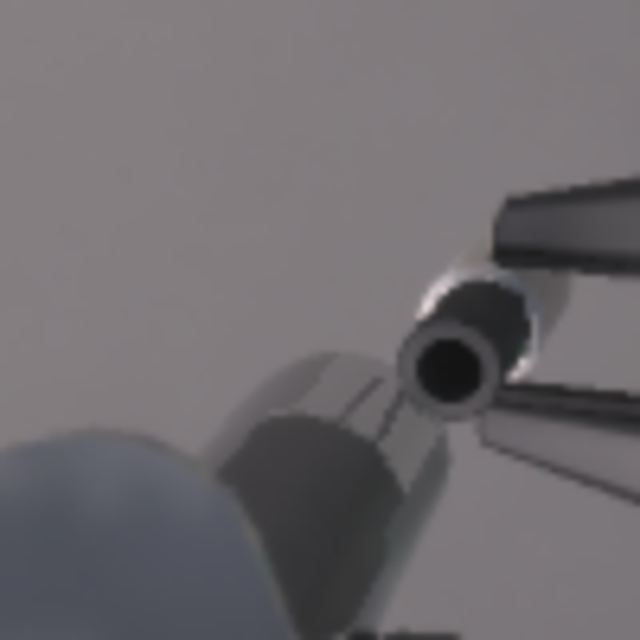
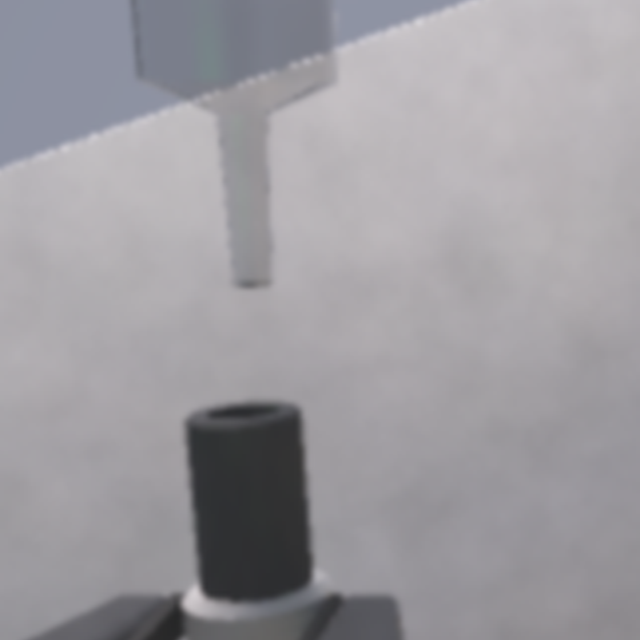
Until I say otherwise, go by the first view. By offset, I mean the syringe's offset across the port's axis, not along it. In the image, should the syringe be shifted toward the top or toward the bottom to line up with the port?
Toward the bottom
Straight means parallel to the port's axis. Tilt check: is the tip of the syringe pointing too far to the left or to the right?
left
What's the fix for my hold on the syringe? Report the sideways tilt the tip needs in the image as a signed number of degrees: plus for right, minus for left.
2.8°
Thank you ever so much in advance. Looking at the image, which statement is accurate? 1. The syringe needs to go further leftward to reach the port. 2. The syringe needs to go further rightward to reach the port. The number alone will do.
2
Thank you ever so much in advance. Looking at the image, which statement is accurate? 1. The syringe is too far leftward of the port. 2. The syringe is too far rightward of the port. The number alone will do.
1
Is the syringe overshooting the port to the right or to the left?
left
